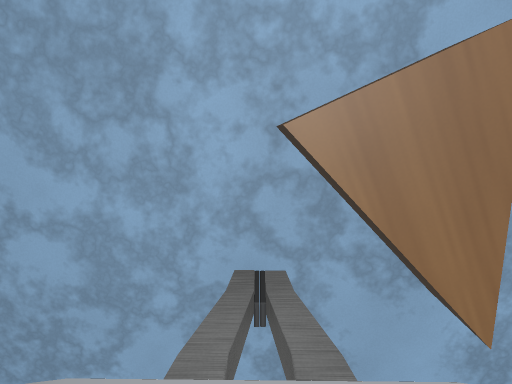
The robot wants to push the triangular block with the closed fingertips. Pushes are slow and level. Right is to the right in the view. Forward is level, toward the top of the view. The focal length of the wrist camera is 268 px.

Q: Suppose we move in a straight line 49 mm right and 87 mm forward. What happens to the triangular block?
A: It slides, and turns clockwise by about 45° (seen from above).

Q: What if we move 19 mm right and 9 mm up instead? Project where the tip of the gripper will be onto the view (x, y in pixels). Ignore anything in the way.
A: (302, 292)

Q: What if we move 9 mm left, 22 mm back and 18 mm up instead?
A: (238, 349)
